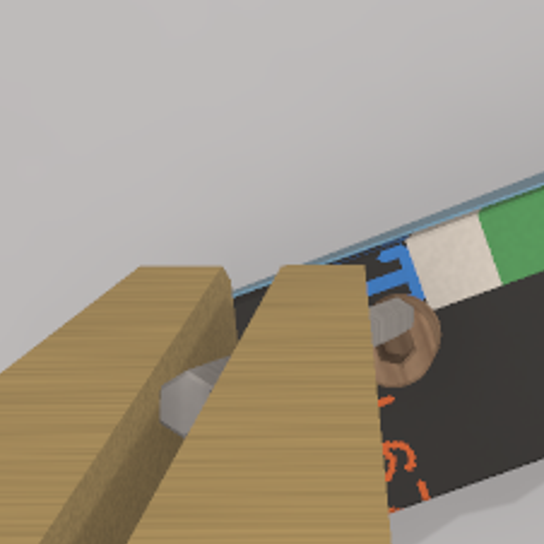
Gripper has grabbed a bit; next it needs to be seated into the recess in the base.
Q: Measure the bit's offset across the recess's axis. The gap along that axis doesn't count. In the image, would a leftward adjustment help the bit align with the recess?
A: Yes

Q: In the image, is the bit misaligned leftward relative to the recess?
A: No

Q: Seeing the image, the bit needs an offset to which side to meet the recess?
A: The left

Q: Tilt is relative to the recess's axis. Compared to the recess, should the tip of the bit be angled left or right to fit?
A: Left.

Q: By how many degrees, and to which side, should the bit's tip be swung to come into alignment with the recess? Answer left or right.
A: 3 degrees, left

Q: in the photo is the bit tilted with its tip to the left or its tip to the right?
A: right

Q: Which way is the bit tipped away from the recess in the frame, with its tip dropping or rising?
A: dropping

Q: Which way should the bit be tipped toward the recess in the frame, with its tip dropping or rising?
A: rising

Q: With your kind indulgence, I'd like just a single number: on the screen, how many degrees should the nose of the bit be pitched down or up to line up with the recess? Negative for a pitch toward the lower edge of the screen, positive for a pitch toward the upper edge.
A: +7°

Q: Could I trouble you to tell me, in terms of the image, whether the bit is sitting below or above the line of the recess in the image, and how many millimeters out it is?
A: Above, 4.7 mm

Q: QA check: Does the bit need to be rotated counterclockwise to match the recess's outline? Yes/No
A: Yes

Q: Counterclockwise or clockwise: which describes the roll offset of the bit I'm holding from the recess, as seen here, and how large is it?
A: Clockwise, 19°.

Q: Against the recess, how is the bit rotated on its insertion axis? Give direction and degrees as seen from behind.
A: Clockwise 19°
